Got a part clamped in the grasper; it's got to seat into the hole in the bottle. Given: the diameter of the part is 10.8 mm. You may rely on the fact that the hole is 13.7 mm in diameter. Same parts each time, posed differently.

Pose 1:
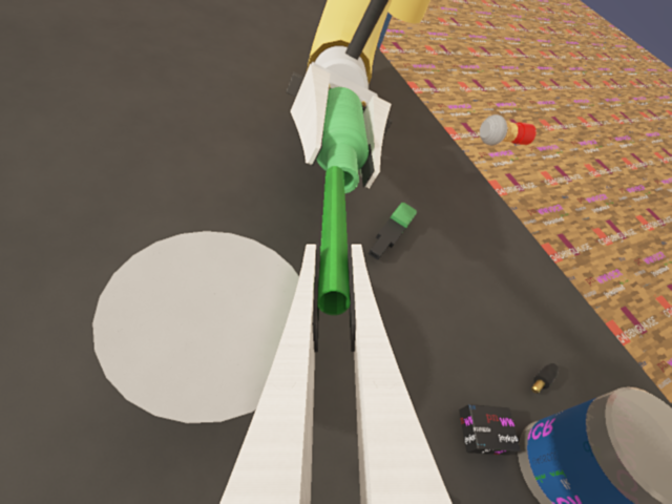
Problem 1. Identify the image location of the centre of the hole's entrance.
(343,180)

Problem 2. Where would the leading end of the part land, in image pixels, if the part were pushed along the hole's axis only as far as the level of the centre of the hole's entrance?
(334,168)

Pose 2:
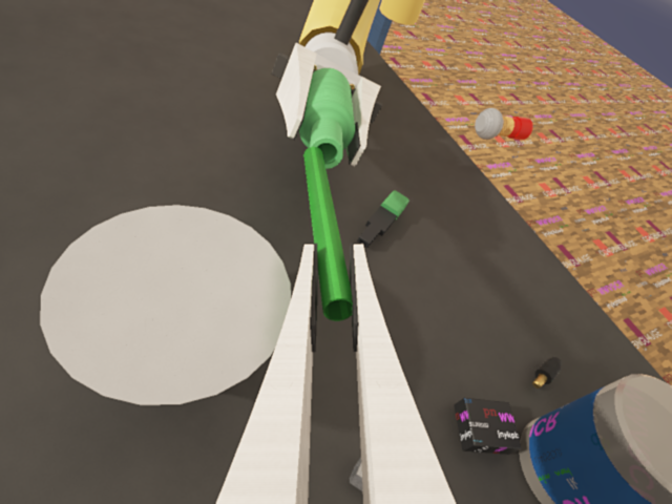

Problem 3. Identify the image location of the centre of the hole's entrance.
(326,153)

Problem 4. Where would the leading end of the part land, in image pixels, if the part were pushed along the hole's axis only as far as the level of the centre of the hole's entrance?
(313,154)

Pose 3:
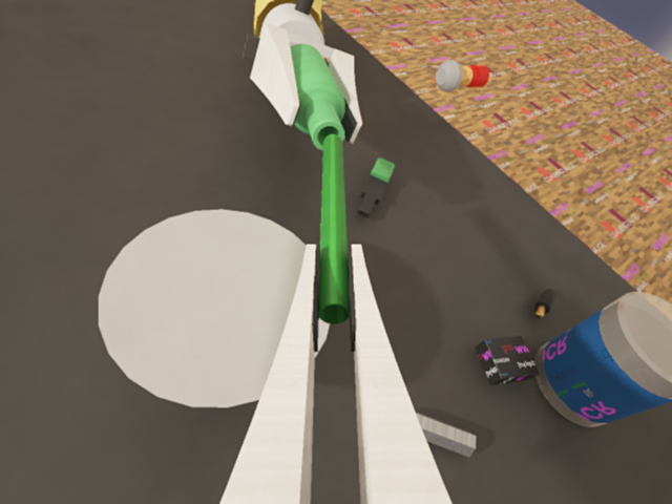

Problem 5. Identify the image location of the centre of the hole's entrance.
(328,136)

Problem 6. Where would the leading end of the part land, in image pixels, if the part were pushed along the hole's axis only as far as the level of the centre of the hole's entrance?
(328,132)

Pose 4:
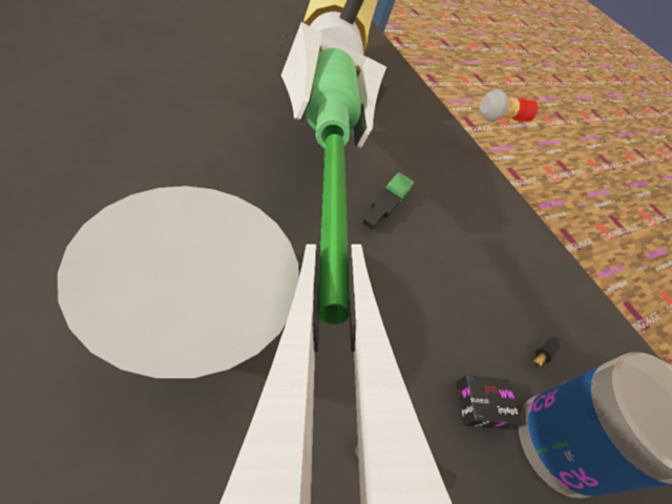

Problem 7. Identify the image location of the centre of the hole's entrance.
(332,135)

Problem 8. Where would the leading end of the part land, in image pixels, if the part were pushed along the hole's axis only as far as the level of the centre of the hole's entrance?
(334,135)
